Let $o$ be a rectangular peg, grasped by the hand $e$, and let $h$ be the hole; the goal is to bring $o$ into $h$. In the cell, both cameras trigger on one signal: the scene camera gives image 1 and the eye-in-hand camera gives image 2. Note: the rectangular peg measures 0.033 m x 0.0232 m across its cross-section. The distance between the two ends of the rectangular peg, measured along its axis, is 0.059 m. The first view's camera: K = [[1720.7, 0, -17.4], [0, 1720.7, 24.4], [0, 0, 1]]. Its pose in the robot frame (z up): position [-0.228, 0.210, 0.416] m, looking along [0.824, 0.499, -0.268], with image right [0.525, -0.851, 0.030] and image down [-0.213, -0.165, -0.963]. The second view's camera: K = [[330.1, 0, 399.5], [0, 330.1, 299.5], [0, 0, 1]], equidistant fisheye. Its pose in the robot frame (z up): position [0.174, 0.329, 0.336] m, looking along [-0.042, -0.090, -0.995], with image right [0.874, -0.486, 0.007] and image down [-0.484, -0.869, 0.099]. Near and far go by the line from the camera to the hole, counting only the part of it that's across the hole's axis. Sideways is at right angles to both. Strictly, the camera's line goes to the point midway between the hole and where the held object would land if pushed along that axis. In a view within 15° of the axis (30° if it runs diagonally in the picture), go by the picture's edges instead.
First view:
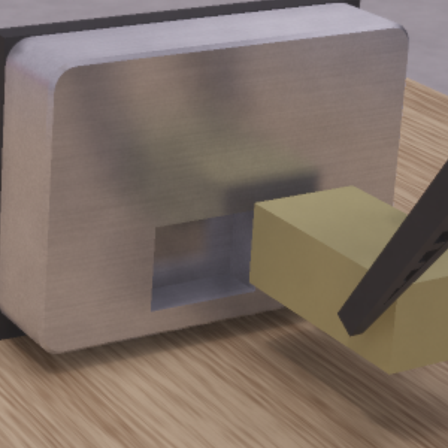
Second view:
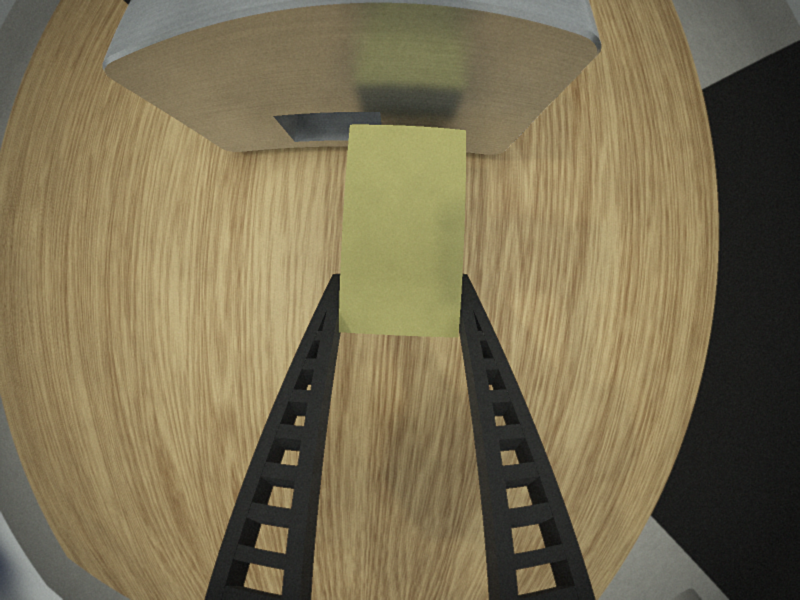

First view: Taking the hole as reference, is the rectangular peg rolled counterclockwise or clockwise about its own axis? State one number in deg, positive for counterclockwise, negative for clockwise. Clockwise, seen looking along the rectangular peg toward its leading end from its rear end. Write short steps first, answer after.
Across its leading end, its midline runs from (298, 272) to (304, 194)
Matched to the hole, that would run from (297, 272) to (304, 194)
So it's rolled about 0°
=> 0
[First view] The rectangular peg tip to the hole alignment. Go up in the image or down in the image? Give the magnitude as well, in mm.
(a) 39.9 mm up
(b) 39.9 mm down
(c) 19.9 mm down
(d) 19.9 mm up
c
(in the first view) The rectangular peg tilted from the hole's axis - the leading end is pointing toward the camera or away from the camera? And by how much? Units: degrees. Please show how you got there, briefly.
Leading end at (301, 233)
50 mm back along its center line: (422, 304)
If it were straight, that would be at (422, 304)
The difference has a component of 0.0 px away from the camera
At about 2.81 px/mm, that's 0.0 / 2.81 = 0.0 mm
Its rear end leans asin(0.0 / 50) = 0° that way
=> 0 degrees
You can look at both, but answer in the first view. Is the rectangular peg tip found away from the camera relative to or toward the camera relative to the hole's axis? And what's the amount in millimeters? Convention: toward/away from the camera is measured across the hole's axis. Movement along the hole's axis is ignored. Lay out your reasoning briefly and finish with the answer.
The first view: leading end at (301, 233), hole at (206, 259)
The second view: leading end at (407, 140), hole at (331, 127)
Let g be the gap along the axis, d the offset away from the first view's camera, and s the offset downward in the first view
s ≈ -19.9 mm
In the first view it looks 17.6 mm out along the axis: 0.66 g + 0.75 d + 0.02 s = 17.6
In the second view it looks 23.8 mm across the axis (right is positive): 0.93 d - 0.36 s = 23.8
Solving: g = 6.9 mm, d = 17.9 mm
=> away, 17.9 mm
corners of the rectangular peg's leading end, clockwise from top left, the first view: (254, 202), (352, 185), (345, 262), (249, 282)
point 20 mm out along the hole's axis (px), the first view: (249, 288)
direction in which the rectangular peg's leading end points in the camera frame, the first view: [-0.45, -0.25, 0.86]
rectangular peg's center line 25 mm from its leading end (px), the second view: (403, 216)
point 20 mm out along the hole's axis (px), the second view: (326, 182)
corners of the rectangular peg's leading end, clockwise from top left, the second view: (350, 124), (466, 130), (453, 155), (359, 151)
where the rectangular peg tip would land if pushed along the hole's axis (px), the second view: (408, 121)
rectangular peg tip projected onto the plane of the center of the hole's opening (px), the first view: (285, 224)
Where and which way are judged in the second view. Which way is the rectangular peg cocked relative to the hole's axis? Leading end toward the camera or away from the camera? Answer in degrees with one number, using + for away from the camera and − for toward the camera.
0
